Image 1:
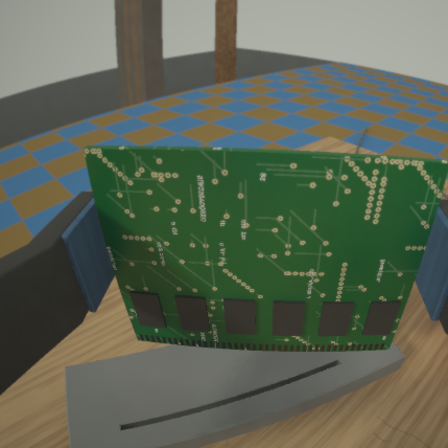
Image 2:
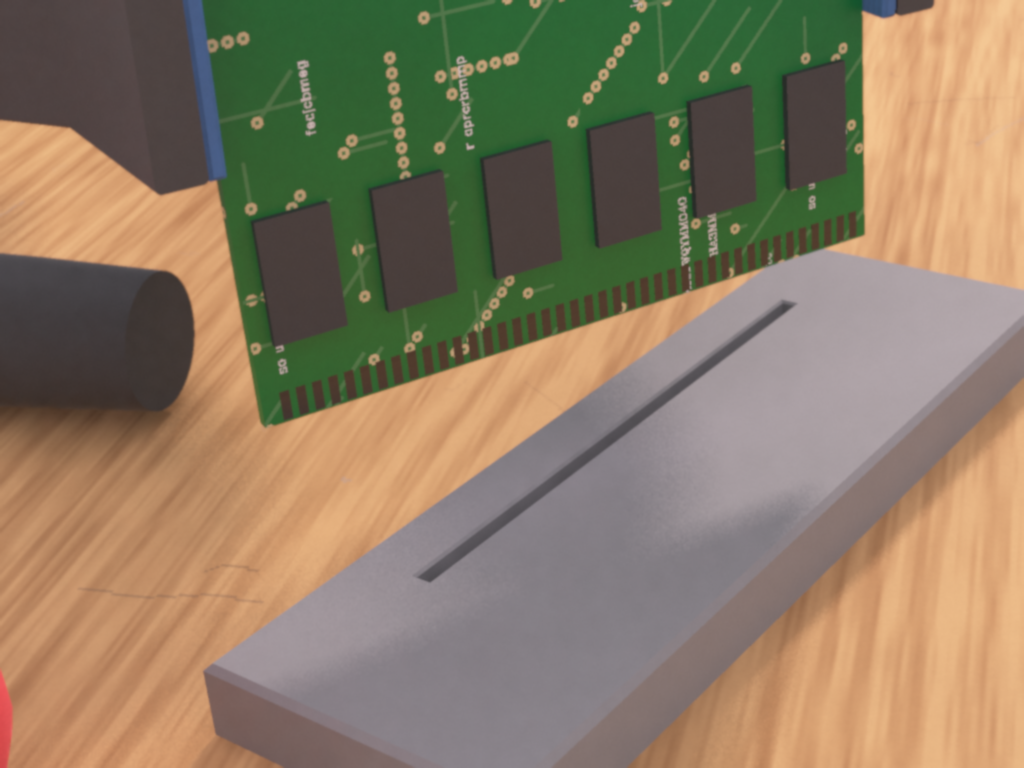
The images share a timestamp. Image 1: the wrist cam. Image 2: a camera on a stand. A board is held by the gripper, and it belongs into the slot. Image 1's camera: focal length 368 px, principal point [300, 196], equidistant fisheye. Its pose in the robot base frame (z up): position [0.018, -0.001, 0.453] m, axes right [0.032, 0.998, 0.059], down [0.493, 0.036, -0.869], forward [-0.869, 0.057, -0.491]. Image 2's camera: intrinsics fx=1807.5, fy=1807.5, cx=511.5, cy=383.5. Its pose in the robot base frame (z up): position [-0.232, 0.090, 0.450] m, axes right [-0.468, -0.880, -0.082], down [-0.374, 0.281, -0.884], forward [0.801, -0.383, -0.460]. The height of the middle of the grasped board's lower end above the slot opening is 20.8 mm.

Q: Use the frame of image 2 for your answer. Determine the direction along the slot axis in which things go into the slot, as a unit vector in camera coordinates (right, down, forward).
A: [0.08, 0.88, 0.46]

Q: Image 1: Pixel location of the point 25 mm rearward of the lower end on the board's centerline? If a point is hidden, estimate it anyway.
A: [261, 297]

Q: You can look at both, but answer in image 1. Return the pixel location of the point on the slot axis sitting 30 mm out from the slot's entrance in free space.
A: [228, 350]

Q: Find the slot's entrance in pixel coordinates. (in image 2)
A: [627, 423]

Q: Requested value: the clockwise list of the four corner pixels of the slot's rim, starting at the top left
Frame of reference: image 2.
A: [424, 569], [777, 304], [789, 307], [438, 574]

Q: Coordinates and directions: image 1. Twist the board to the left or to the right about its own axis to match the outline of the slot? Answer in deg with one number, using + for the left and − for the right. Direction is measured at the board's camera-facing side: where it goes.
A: -24

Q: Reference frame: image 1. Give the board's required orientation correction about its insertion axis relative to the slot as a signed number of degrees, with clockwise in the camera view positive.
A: -24°

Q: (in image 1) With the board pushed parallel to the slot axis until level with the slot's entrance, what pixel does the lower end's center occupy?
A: [263, 381]

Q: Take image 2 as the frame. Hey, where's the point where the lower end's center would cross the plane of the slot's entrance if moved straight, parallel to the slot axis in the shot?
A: [594, 469]

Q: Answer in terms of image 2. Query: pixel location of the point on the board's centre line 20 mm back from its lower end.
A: [570, 170]

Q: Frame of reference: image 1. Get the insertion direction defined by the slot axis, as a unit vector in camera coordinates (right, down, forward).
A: [-0.06, 0.87, 0.49]

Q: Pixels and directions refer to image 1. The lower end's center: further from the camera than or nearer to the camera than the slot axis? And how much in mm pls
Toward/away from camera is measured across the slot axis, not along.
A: 6.5 mm further

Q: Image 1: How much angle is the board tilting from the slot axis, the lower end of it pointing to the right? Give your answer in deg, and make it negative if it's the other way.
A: 0

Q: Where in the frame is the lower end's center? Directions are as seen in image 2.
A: [584, 323]

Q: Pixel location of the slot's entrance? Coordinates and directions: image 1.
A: [235, 398]

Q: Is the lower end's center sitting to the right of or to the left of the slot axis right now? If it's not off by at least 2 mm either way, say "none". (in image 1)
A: Right

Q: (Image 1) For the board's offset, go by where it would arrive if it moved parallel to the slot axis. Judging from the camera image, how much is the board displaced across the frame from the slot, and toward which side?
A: 10.7 mm toward the right

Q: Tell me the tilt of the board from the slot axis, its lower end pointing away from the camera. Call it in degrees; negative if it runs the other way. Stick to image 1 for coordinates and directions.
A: 1

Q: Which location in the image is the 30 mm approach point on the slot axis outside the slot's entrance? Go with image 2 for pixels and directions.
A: [615, 215]

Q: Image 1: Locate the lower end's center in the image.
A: [262, 349]
